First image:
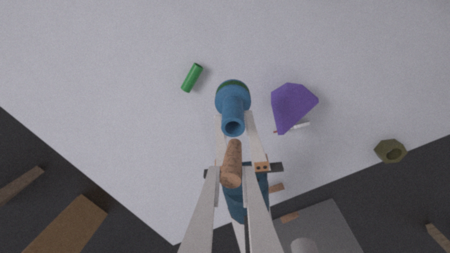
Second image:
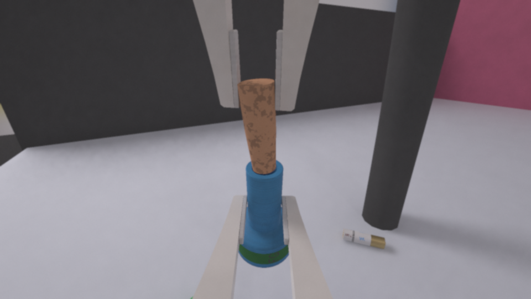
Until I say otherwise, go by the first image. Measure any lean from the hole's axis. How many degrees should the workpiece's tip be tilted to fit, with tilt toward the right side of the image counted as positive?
-5°
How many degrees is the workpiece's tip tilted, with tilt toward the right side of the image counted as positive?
5°
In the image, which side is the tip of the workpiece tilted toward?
Right
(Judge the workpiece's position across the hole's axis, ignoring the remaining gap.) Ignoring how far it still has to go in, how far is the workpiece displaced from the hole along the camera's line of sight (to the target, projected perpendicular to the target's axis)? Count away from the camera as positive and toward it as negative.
+11 mm
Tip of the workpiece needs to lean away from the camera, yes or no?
No
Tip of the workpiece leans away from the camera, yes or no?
Yes
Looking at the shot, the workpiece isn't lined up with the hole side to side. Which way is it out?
Right
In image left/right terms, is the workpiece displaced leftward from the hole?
No
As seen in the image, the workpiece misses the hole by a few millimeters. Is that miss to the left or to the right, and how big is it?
To the right, 1 mm
